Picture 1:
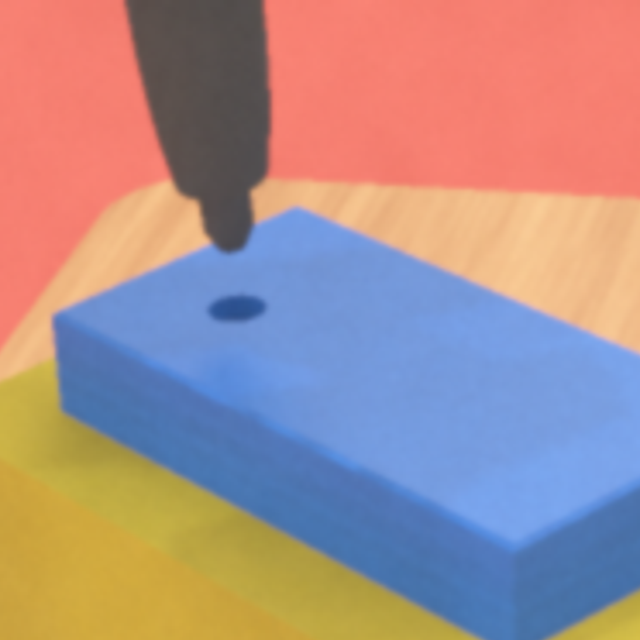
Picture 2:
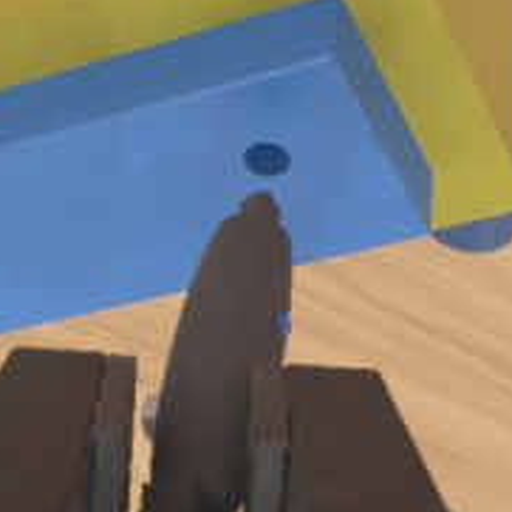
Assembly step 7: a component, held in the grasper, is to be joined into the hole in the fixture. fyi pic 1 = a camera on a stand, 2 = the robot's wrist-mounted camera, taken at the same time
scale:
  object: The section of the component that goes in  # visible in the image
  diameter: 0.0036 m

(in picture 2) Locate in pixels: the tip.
[262, 199]

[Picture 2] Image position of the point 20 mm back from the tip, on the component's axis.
[223, 369]

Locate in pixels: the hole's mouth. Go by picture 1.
[237, 308]

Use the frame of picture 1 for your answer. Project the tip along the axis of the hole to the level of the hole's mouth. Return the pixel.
[236, 308]

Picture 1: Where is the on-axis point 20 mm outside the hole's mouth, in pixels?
[218, 27]

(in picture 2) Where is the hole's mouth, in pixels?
[267, 159]

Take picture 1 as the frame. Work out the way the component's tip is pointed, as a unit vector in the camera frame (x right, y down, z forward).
[0.18, 0.71, 0.68]

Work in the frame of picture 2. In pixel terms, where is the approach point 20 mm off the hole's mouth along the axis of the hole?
[244, 340]

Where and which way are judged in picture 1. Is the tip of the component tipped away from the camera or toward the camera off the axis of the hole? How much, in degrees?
4.7 degrees away

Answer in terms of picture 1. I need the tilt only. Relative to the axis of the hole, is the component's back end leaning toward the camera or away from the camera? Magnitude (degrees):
4.7 degrees toward

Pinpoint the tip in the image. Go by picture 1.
[232, 245]

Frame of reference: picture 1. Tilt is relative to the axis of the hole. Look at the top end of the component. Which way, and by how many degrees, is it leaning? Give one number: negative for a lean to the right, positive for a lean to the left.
+4.5°

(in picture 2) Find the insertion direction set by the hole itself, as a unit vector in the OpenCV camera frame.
[0.13, -0.82, 0.56]

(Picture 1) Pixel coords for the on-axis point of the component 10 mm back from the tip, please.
[211, 112]

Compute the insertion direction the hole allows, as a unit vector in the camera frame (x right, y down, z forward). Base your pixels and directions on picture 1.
[0.11, 0.77, 0.62]

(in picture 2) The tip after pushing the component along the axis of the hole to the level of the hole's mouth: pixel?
[267, 159]

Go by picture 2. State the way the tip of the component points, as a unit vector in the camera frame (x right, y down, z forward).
[0.19, -0.75, 0.63]
